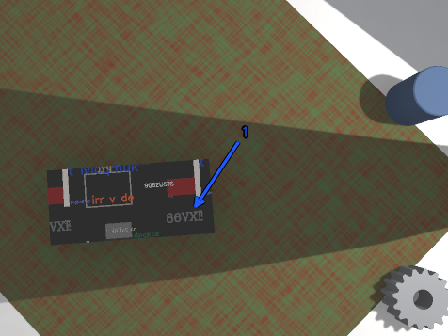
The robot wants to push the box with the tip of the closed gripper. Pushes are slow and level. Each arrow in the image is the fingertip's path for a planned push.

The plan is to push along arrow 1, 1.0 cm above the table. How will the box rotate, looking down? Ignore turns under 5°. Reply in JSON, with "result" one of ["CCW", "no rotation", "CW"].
{"result": "CW"}
